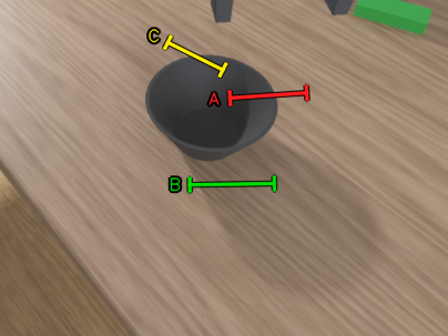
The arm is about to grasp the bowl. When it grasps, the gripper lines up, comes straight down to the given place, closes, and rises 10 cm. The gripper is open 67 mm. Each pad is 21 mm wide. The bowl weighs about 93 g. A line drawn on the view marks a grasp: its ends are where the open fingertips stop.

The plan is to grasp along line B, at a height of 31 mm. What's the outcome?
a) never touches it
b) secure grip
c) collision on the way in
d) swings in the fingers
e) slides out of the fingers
a
